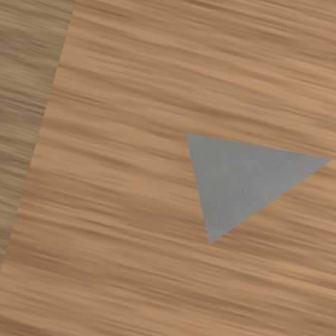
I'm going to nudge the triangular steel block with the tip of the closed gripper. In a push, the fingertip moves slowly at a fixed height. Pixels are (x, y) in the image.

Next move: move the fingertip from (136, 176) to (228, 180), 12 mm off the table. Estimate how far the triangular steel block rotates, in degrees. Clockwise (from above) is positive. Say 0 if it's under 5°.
0

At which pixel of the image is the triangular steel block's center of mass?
(243, 179)
